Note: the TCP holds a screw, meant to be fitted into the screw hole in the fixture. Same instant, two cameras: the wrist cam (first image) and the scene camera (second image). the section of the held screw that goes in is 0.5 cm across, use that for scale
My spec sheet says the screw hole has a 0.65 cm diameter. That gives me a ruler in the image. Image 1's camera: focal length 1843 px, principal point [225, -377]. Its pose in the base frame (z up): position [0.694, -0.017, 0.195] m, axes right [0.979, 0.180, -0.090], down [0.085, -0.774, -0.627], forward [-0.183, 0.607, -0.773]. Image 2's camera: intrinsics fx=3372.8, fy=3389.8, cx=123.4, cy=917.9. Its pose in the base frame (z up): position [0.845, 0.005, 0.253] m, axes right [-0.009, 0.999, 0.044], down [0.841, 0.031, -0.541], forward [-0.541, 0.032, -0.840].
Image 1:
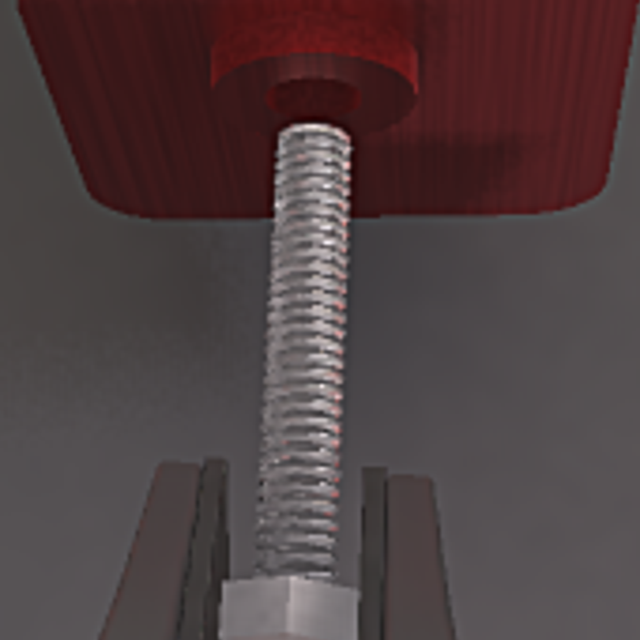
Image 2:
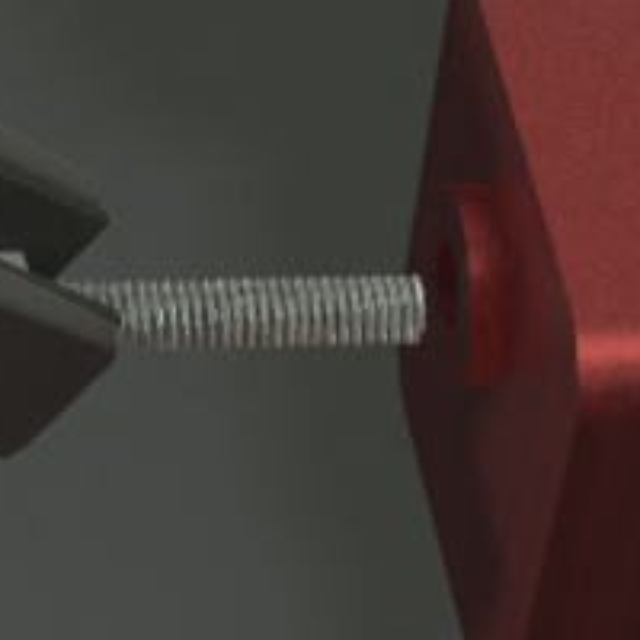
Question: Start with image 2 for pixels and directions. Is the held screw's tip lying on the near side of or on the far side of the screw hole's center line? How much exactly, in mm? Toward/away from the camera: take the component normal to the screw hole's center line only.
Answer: Far side, 1.7 mm
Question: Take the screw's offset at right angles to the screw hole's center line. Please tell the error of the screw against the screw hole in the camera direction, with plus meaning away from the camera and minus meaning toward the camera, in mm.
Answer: +1.7 mm
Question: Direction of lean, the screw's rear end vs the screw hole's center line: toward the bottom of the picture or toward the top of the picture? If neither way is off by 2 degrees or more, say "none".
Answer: Up
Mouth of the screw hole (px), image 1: [313, 98]
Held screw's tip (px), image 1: [314, 138]
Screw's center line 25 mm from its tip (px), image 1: [296, 543]
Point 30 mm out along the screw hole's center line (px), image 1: [319, 600]
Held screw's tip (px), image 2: [418, 310]
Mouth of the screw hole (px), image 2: [447, 286]
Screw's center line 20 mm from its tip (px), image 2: [136, 315]
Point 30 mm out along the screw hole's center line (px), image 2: [22, 323]
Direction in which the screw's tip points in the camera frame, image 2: [0.99, -0.04, 0.13]
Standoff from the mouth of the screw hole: 1.8 mm
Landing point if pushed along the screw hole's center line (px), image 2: [443, 307]
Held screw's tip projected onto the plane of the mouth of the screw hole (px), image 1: [314, 112]
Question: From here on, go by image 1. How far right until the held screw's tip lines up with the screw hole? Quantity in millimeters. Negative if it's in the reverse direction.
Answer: -0.1
